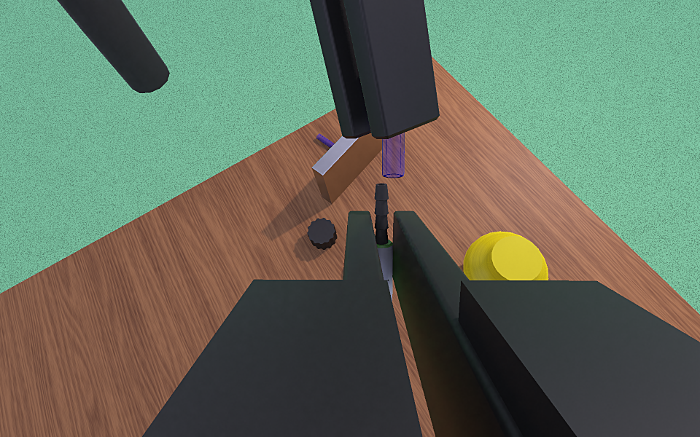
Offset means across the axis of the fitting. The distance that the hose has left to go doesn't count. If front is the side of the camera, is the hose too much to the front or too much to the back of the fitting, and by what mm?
Too much to the back, 12 mm.

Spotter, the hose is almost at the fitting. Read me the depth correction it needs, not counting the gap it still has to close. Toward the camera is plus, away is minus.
+12 mm

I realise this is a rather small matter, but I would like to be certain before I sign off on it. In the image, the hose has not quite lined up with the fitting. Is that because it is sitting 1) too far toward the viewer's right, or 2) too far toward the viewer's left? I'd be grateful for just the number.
1
